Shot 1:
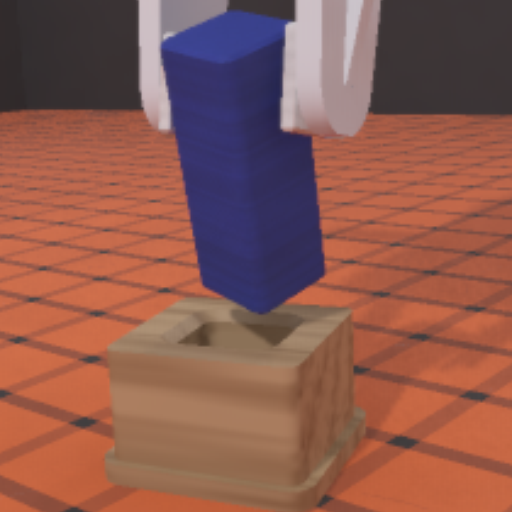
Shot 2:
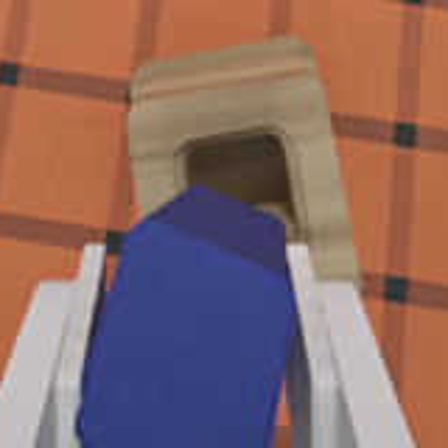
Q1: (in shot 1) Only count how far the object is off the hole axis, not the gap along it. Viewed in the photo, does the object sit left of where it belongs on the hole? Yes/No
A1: No
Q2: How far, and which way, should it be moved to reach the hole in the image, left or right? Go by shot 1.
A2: 5.9 mm left
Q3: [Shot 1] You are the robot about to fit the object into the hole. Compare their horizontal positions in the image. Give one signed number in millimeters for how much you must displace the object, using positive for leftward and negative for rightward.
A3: +5.9 mm
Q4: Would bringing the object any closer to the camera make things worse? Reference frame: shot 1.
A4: No
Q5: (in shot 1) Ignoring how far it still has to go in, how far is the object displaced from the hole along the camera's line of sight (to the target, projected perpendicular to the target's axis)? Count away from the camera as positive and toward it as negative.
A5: +2.7 mm
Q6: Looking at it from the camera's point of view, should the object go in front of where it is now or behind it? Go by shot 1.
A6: front
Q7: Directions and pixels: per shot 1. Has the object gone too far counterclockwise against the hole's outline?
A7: No
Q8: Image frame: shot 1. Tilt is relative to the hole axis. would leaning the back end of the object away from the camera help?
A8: yes
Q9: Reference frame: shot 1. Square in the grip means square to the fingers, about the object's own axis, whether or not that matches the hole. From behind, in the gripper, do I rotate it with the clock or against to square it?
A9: against
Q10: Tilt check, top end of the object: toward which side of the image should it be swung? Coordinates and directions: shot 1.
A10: Right
